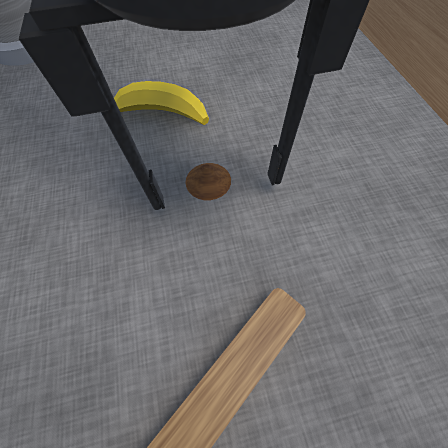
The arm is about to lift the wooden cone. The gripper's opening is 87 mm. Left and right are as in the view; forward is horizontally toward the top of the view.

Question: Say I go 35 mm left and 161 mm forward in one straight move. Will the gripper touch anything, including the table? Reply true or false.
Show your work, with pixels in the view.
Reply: Path of the gripper's tip: (217, 190) to (187, 68)
Height above the table: 15 mm to 15 mm
After 118 mm, a finger hits the banana at (150, 99).
Answer: true
